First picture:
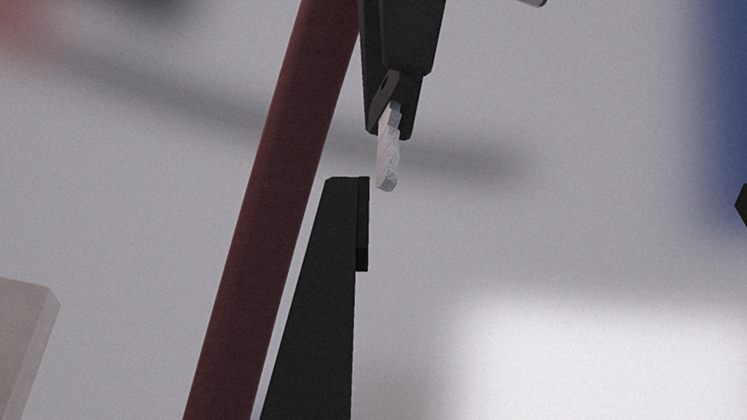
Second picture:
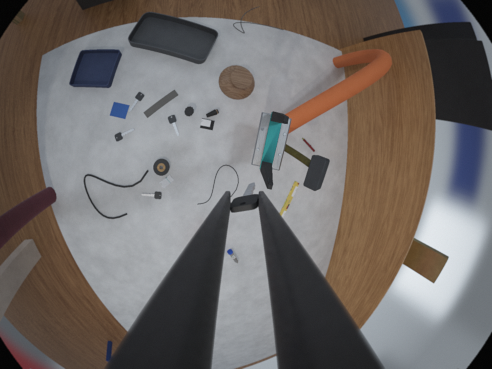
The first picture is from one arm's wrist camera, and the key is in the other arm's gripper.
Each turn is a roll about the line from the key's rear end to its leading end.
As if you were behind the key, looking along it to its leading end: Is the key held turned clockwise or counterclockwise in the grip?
counterclockwise
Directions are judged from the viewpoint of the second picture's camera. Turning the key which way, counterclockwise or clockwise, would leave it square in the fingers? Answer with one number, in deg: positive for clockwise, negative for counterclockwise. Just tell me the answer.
14
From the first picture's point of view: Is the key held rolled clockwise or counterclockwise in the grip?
clockwise
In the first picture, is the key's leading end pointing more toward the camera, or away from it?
toward
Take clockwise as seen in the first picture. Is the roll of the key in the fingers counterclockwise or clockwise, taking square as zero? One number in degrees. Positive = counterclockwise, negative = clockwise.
-14
